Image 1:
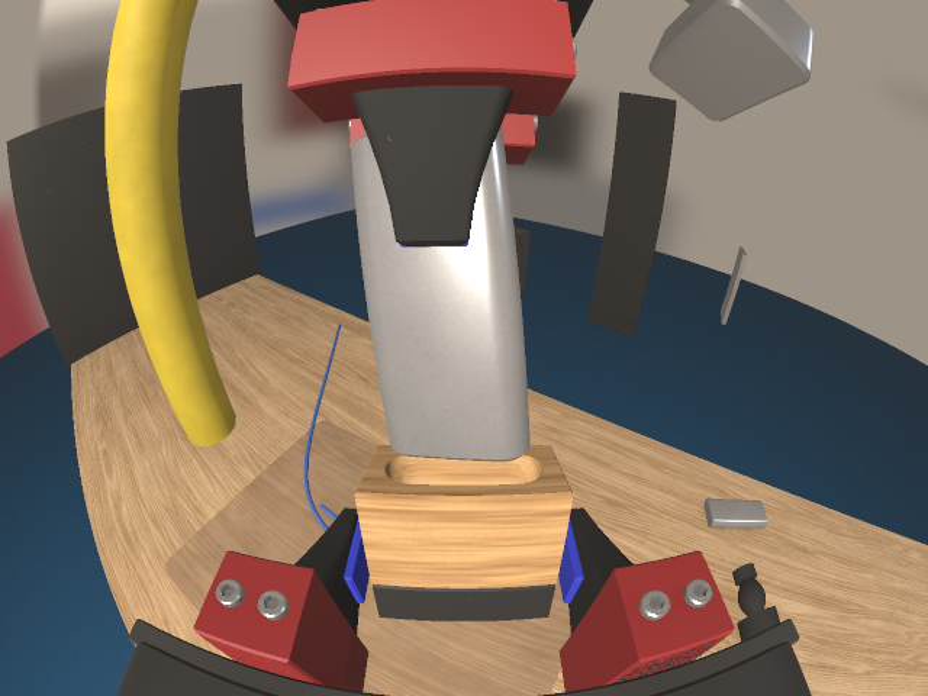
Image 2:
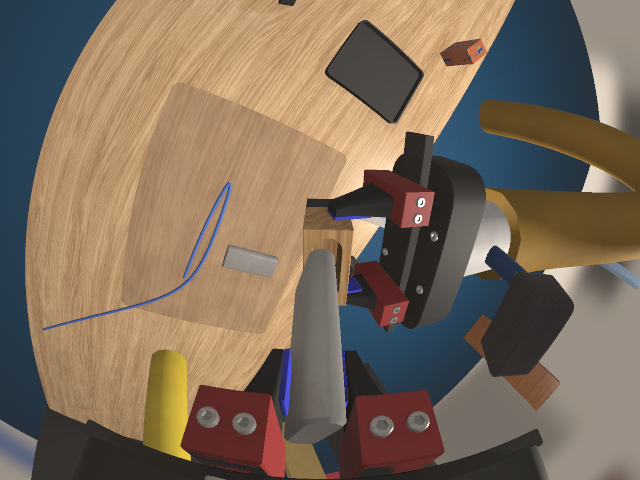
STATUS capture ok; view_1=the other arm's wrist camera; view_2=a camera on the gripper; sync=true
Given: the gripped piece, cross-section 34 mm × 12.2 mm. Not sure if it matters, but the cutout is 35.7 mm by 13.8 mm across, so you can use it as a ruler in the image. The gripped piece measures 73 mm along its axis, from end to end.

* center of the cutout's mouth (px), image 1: [463, 468]
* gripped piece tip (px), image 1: [458, 449]
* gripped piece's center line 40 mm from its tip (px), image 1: [437, 277]
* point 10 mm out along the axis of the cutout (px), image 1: [463, 428]
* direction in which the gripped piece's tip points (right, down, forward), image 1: [0.11, 0.97, 0.21]
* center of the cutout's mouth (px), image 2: [326, 271]
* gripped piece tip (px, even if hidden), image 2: [313, 275]
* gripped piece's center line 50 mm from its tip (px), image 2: [312, 370]
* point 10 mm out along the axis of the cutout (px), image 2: [326, 284]
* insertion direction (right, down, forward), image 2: [0.00, -0.46, 0.89]
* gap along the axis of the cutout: 1.8 mm
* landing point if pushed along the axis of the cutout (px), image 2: [313, 273]
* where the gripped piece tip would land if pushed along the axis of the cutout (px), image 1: [458, 455]
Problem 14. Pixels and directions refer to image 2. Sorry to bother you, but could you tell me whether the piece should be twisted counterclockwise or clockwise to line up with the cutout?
Counterclockwise
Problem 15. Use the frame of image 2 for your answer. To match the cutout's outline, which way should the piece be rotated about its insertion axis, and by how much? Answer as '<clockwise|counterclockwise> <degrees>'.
counterclockwise 16
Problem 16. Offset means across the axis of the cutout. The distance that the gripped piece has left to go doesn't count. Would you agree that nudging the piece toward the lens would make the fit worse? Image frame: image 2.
No
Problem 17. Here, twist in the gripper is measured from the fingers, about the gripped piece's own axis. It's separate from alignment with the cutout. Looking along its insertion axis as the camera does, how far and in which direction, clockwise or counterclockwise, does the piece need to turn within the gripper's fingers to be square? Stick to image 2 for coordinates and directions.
It needs to turn 16° counterclockwise in the fingers.
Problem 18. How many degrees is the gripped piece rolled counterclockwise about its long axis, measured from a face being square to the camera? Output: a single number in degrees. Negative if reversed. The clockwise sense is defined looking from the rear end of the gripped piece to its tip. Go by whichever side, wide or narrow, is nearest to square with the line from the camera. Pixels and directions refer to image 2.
-16
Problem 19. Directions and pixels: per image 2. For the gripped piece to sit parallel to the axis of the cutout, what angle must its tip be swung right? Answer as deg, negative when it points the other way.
0
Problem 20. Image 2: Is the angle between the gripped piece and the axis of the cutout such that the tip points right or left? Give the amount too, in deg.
0°
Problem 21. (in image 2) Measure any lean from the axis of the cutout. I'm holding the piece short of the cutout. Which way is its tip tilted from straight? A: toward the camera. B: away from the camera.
A
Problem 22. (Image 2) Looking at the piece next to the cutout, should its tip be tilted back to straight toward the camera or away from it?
Its tip should be tilted back away from the camera.
